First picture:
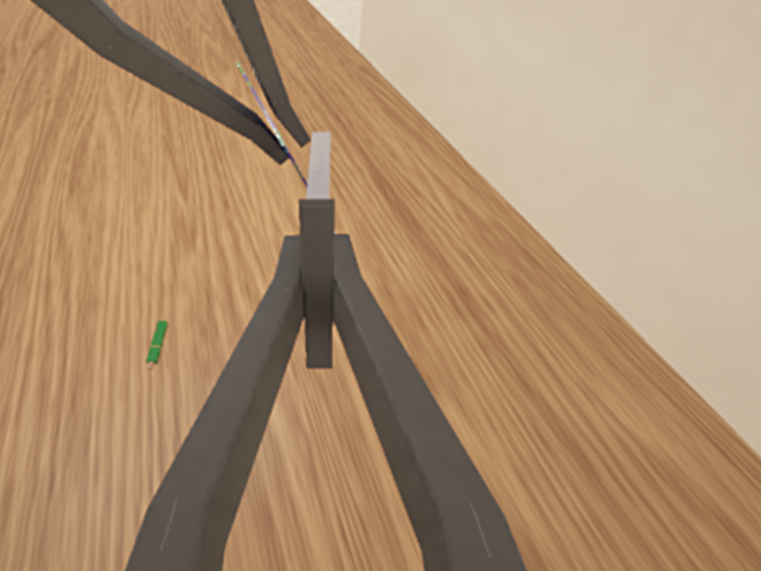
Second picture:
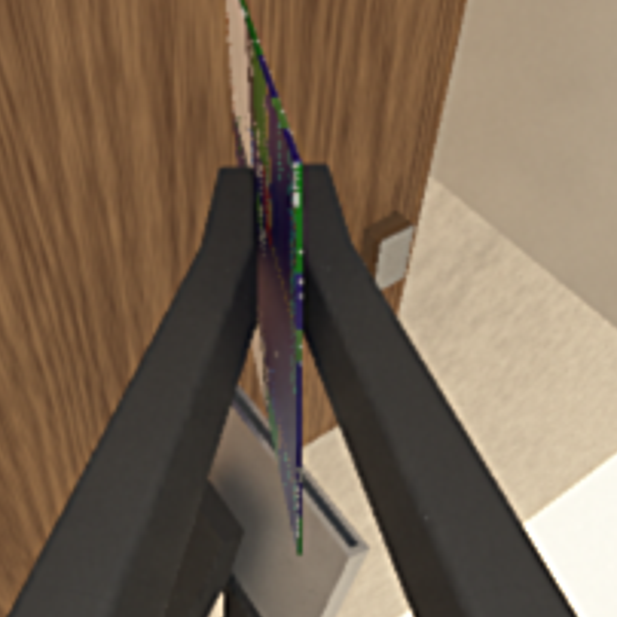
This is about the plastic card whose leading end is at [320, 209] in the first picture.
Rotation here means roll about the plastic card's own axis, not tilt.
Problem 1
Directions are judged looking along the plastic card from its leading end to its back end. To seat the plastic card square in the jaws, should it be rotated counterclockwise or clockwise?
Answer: counterclockwise

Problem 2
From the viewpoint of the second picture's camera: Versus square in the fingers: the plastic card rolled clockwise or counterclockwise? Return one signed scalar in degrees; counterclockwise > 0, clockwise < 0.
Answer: 10

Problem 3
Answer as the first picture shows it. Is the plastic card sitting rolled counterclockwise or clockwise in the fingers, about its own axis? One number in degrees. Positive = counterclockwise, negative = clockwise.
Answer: -10
